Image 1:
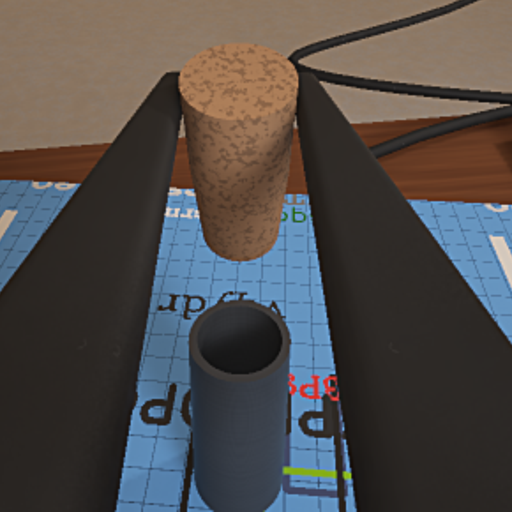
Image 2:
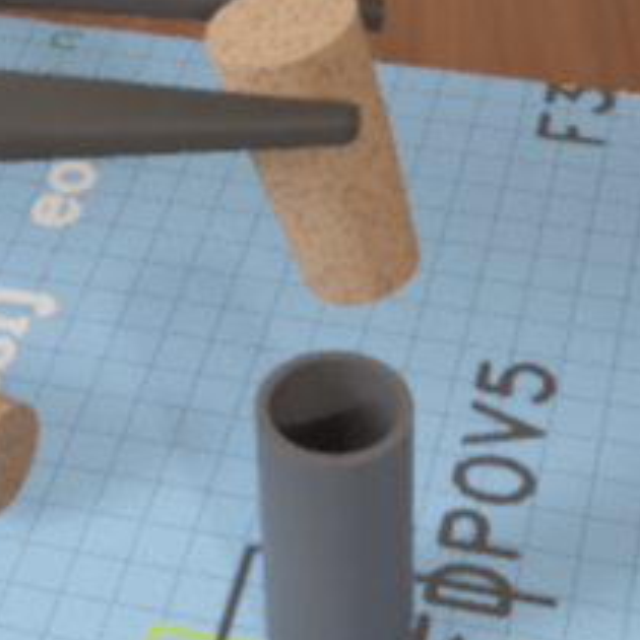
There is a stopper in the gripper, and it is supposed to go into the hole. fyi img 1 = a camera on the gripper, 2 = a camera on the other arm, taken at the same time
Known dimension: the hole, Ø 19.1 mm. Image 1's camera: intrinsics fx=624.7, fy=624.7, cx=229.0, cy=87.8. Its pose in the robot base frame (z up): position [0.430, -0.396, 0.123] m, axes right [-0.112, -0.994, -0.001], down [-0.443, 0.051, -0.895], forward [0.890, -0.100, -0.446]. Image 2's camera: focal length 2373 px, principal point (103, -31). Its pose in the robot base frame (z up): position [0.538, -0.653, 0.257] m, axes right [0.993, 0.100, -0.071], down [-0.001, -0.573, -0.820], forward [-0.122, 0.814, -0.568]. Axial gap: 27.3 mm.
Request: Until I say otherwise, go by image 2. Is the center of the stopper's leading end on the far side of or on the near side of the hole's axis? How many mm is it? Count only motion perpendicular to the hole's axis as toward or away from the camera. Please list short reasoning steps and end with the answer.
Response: Image 2: lower end at (362, 266), hole at (333, 406)
Image 1: lower end at (240, 228), hole at (239, 338)
Let g be the gap along the axis, d the offset away from image 2's camera, and s the offset to the right in image 2
s ≈ 4.3 mm
In image 2 it looks 18.7 mm out along the axis: 0.7 g + 0.71 d - 0.01 s = 18.7
In image 1 it looks 0.0 mm across the axis (right is positive): -0.99 d - 0.16 s = 0.0
Solving: g = 27.5 mm, d = -0.7 mm
Final answer: near side, 0.7 mm
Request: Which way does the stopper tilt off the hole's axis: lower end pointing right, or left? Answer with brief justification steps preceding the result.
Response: Lower end at (362, 266)
30 mm back along its center line: (303, 91)
If it were straight, that would be at (360, 92)
The difference has a component of 56.7 px left
At about 7.74 px/mm, that's 56.7 / 7.74 = 7.3 mm
Its top leans asin(7.3 / 30) = 14° that way, so its lower end points right
Final answer: right
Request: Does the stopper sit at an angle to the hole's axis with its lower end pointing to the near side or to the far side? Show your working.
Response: If it were straight, the stopper would be seen about 48° from end-on
It's seen about 52° from end-on
Its top leans 52 - 48 = 4° to the far side, so its lower end points to the near side
Final answer: near side
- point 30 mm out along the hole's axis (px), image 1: (240, 232)
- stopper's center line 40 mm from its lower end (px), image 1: (238, 84)
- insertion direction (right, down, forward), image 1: [0.00, 0.90, 0.45]
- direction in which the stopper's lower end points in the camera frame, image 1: [0.02, 0.76, 0.65]
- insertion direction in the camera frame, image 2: [0.07, 0.82, 0.57]
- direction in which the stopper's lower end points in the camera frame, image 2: [0.31, 0.82, 0.48]
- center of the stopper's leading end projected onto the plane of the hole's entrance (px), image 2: (364, 409)
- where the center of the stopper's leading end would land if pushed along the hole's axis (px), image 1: (239, 322)
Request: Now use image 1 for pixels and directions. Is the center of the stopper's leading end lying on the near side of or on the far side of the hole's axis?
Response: far side
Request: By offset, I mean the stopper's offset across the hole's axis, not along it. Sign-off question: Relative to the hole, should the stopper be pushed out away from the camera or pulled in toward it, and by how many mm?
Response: In toward the camera, 4.4 mm
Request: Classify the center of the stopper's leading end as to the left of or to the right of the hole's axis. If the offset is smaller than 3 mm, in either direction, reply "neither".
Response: neither
